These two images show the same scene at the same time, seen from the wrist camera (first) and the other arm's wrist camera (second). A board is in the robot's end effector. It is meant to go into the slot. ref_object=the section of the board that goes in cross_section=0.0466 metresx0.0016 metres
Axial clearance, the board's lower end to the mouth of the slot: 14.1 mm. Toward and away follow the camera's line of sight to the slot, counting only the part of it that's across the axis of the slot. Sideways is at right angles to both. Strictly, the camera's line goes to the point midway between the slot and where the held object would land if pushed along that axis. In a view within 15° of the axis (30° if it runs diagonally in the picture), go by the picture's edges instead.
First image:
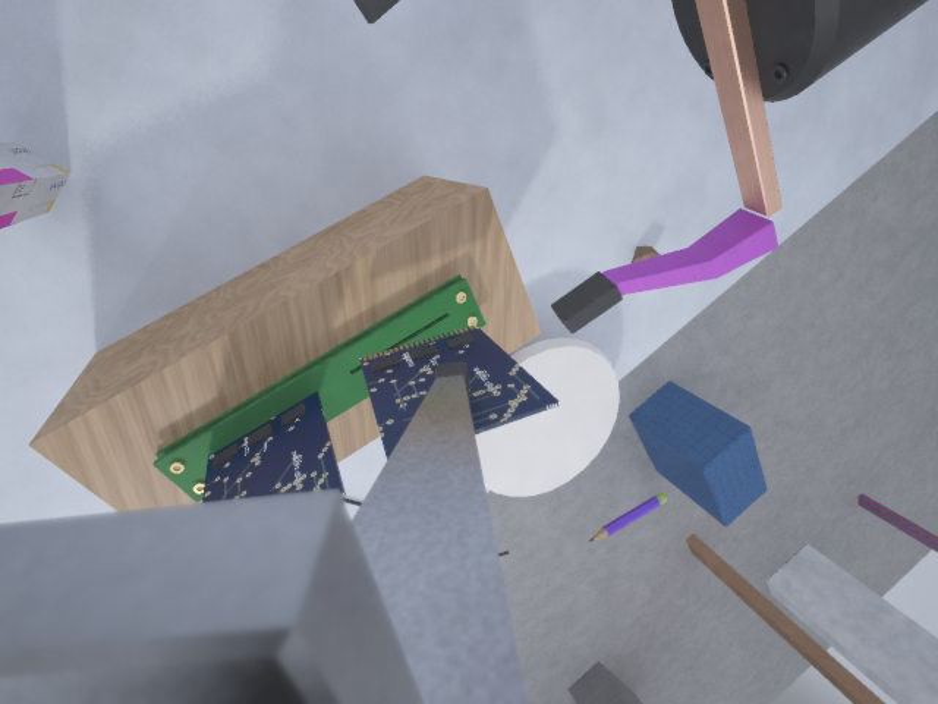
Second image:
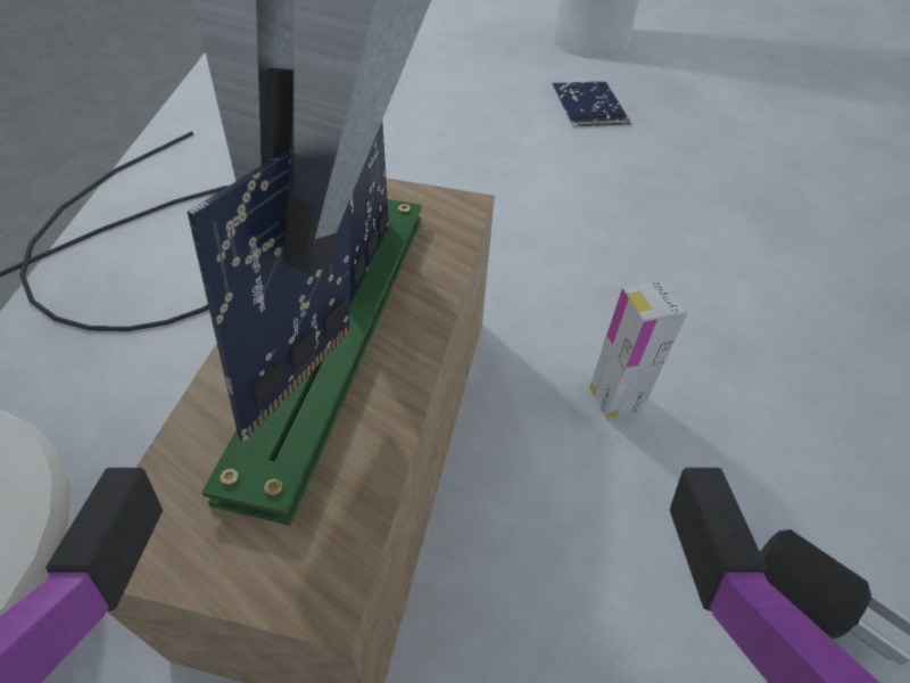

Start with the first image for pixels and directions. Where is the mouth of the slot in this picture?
x=400, y=343

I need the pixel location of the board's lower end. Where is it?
x=419, y=342

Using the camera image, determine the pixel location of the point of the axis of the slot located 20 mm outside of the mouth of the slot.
x=415, y=362

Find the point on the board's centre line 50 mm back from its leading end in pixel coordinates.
x=456, y=399

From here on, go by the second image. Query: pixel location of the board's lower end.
x=299, y=381

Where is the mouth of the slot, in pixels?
x=303, y=394

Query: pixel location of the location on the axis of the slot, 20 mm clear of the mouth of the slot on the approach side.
x=292, y=351

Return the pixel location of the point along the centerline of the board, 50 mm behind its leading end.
x=285, y=234

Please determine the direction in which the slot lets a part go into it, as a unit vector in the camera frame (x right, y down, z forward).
[-0.03, 0.65, 0.76]

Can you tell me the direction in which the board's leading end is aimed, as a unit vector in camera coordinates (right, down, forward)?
[-0.13, 0.68, 0.72]

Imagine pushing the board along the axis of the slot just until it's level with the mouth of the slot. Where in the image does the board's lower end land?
x=306, y=411

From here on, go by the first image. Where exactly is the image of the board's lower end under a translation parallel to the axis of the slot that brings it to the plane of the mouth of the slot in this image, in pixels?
x=408, y=330

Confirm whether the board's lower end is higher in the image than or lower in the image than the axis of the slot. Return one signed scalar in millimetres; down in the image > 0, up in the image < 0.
-5.2

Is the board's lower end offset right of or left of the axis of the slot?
right

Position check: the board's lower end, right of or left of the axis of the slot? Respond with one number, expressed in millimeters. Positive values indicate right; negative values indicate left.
+3.7

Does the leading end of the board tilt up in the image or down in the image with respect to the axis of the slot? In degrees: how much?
down, 3.0°

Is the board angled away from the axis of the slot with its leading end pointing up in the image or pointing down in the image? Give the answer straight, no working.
down

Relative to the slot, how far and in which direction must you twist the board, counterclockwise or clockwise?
Twist it 14.6° counterclockwise.

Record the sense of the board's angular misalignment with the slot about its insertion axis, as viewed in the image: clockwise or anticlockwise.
clockwise
